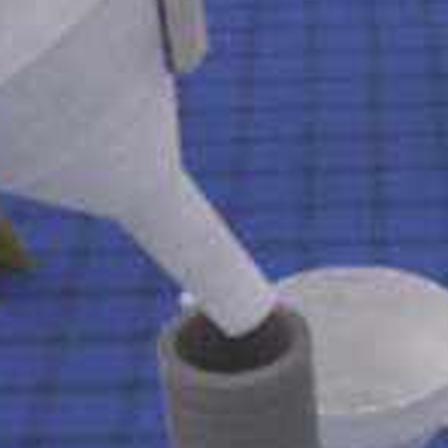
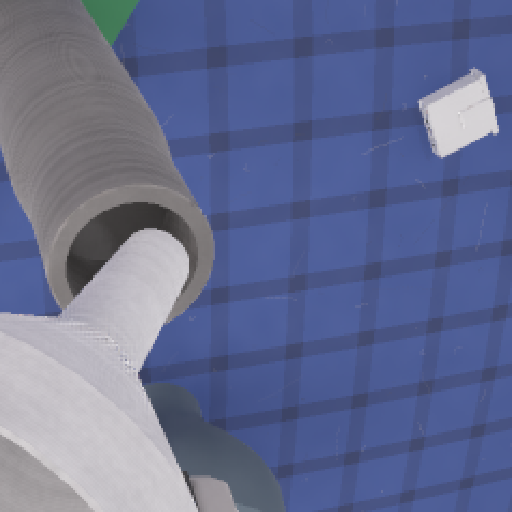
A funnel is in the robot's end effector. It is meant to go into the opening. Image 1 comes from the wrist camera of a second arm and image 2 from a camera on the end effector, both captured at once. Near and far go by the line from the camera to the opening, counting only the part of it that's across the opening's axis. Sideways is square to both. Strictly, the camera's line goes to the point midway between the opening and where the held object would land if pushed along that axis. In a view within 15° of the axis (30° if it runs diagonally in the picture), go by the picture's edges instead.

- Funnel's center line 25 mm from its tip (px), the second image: [92, 353]
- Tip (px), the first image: [250, 312]
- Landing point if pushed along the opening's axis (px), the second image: [150, 248]
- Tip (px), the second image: [155, 261]
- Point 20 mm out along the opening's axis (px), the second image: [163, 336]
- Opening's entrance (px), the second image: [132, 263]
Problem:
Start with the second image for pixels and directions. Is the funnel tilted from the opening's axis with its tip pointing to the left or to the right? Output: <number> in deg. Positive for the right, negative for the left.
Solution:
30
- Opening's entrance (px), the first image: [234, 338]
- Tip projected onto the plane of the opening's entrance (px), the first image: [252, 330]
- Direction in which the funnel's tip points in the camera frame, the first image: [0.53, 0.70, 0.48]
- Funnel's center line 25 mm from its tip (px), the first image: [157, 203]
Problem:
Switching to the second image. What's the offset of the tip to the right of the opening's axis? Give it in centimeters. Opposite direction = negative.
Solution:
0.33
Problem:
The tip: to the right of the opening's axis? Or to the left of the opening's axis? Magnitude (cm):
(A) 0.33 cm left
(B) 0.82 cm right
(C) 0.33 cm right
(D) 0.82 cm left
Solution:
C
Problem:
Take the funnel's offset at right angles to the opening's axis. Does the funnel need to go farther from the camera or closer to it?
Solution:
Farther from the camera, by 1.0 mm.
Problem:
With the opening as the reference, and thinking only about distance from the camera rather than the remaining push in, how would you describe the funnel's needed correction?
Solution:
Further from the camera
